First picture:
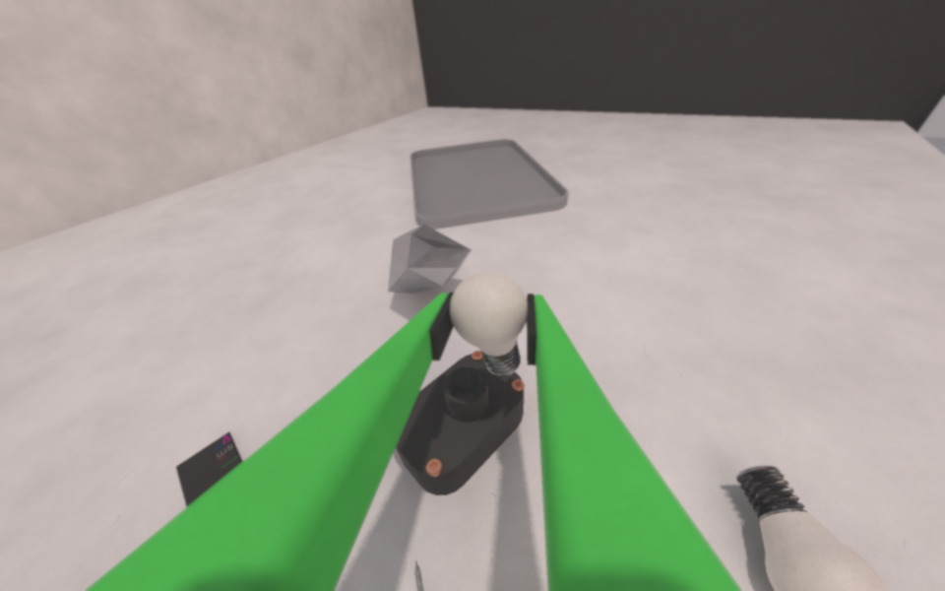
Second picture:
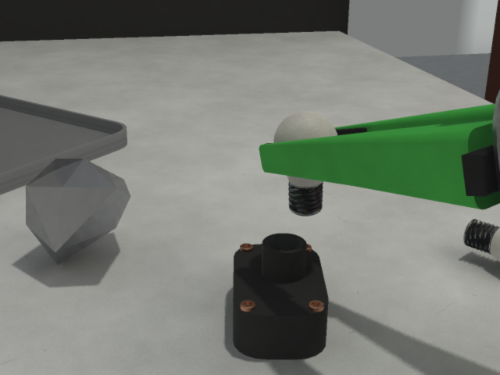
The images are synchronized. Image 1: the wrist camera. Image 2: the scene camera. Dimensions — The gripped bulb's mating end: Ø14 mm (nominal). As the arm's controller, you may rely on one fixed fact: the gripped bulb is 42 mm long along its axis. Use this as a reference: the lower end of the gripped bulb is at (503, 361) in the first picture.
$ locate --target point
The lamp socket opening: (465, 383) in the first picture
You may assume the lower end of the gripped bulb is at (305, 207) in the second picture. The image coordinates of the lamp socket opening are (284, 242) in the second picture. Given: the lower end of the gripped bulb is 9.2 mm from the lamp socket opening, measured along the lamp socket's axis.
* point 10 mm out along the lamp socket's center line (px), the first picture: (462, 367)
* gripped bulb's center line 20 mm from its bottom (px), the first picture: (494, 328)
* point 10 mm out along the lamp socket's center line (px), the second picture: (285, 219)
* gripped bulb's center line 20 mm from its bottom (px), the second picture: (305, 165)
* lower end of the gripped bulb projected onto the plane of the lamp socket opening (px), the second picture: (304, 228)
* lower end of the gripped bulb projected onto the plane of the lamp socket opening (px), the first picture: (503, 376)
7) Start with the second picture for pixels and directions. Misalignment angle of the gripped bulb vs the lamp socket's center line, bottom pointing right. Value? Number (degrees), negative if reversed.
+2
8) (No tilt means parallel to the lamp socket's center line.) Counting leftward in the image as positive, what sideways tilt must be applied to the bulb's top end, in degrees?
-2°
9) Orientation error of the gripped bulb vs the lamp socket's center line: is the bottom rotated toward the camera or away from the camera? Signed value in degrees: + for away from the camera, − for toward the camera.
+9
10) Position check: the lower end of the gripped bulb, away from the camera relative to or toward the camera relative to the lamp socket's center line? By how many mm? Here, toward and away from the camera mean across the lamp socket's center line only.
13.7 mm away
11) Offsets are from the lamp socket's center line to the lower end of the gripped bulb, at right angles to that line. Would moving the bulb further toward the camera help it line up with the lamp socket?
Yes
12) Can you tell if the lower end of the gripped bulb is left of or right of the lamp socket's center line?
right
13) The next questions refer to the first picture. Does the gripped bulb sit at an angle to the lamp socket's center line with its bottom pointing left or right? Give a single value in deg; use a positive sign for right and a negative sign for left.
+9
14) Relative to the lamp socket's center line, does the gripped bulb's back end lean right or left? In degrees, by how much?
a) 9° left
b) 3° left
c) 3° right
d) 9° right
a
